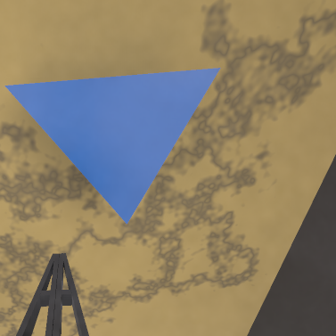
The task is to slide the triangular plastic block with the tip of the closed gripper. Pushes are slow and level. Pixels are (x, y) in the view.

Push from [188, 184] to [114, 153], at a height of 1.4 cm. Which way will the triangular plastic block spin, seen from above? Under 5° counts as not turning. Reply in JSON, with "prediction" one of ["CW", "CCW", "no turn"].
{"prediction": "CW"}

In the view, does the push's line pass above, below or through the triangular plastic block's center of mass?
Below it

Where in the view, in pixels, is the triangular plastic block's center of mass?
[109, 127]
